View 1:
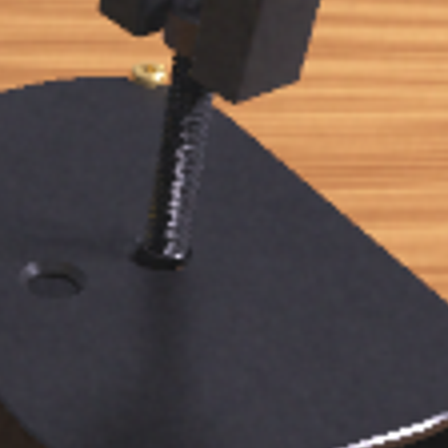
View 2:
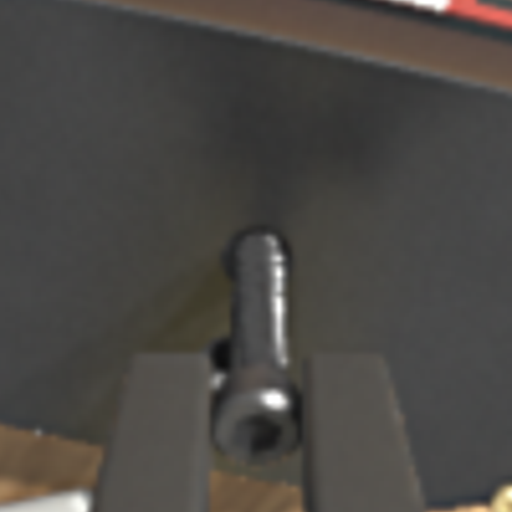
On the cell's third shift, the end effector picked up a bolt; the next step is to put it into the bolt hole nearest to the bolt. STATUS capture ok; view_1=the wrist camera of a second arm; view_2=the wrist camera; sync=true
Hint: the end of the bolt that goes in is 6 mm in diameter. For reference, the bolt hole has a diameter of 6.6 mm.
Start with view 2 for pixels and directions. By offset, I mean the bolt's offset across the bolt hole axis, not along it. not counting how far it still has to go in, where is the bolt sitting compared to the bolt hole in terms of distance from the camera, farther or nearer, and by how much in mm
nearer, 1.1 mm

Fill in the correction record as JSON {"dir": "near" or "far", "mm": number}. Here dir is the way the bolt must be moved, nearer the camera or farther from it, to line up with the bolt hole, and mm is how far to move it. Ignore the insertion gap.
{"dir": "far", "mm": 1.1}

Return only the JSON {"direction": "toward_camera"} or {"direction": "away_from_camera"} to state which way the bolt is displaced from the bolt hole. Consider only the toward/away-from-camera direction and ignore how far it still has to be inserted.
{"direction": "toward_camera"}

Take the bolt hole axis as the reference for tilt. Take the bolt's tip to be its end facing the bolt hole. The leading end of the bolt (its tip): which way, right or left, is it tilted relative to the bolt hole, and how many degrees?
Left, 5°

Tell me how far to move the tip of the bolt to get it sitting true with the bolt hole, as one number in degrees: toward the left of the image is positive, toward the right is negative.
-5°
